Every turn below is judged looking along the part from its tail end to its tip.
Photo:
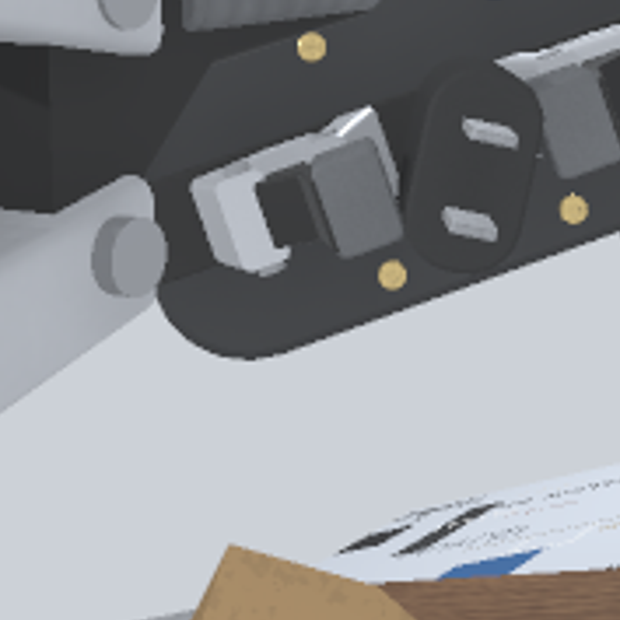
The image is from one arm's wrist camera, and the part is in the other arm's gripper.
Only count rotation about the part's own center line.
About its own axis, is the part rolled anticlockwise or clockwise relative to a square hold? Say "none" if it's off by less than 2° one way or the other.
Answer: Anticlockwise

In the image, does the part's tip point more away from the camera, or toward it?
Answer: Toward

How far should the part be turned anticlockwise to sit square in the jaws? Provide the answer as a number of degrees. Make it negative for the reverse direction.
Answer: -32
